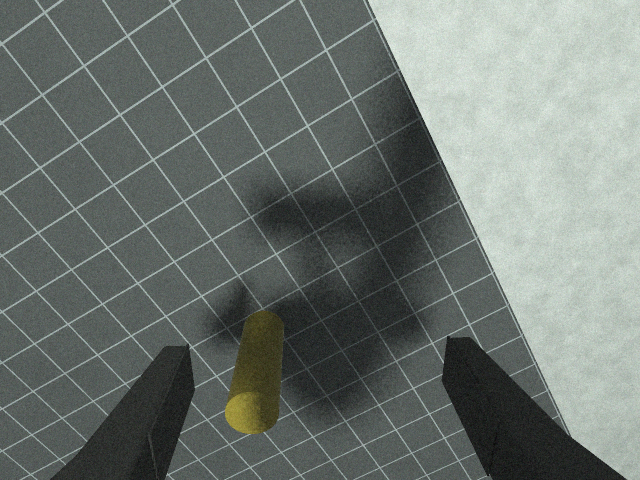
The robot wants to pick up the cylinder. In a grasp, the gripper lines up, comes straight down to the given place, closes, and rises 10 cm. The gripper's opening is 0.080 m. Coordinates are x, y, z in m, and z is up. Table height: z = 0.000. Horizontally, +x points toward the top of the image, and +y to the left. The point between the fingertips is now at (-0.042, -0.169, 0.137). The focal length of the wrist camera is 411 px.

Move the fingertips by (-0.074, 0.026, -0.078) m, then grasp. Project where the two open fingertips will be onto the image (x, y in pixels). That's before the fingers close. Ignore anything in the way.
(192, 388) and (337, 383)

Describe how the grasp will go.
It's held firmly, and lifts cleanly.

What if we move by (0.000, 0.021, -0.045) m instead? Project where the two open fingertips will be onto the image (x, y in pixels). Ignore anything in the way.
(166, 298) and (358, 293)

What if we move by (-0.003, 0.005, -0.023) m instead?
(195, 332) and (410, 326)

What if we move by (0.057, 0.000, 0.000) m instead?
(168, 189) and (466, 185)

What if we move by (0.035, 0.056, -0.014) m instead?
(6, 250) and (266, 245)

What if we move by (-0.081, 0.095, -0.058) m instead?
(45, 432) and (206, 426)

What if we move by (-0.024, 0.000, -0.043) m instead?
(222, 347) and (405, 342)

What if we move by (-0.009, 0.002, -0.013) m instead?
(197, 364) and (422, 356)
